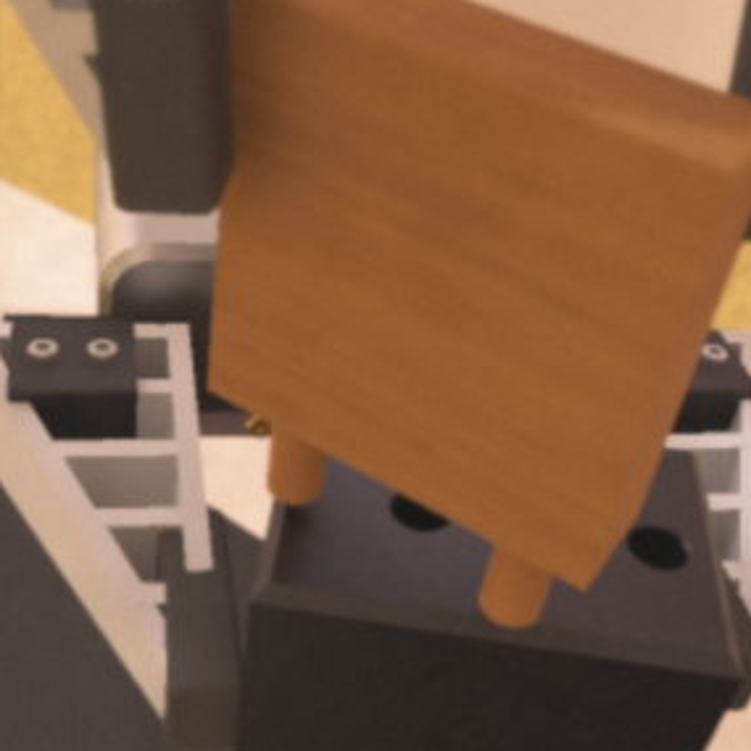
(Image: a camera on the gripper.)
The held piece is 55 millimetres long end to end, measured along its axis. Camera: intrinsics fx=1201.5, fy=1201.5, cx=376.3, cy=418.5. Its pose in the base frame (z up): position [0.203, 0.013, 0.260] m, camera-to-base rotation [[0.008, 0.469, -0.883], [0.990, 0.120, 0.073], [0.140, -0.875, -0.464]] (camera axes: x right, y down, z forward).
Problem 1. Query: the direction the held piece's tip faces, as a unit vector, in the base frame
[-0.20, 0.00, -0.98]
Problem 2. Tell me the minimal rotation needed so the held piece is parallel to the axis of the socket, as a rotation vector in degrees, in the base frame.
[0, 0, 0]
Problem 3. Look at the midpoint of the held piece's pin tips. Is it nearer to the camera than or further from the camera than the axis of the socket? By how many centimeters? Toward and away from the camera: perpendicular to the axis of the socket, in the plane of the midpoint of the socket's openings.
1.00 cm nearer
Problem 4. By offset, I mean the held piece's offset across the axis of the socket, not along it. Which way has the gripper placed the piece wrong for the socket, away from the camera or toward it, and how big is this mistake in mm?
Toward the camera, 10.0 mm.
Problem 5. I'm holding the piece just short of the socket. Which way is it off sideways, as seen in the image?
Left.
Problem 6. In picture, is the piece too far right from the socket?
No
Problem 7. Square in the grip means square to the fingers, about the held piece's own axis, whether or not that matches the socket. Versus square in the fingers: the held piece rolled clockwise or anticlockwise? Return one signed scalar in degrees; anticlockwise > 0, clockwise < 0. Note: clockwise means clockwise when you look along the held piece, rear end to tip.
-28
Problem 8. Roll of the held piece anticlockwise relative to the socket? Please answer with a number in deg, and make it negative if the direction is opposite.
-28
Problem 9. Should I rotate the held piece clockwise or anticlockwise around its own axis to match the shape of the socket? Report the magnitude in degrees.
28° anticlockwise
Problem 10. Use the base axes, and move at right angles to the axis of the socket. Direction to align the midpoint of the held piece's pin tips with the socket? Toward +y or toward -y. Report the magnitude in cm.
1.61 cm +y
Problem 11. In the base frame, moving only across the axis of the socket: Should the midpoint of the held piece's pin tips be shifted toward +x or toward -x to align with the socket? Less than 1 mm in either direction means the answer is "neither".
-x
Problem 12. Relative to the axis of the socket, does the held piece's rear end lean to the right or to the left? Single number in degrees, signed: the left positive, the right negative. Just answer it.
0
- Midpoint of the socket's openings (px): [540, 527]
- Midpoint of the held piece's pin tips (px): [397, 546]
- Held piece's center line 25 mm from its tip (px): [438, 355]
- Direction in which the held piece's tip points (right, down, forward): [-0.14, 0.76, 0.63]
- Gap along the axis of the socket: 0.12 cm
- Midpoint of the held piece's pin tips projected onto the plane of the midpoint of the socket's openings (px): [395, 554]
